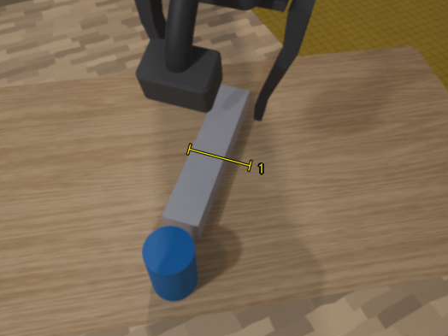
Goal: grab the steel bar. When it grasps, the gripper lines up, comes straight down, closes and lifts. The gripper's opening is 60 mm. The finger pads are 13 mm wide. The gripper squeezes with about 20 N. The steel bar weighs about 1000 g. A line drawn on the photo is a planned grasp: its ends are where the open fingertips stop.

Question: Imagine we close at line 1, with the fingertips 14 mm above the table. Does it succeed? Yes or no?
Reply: Yes
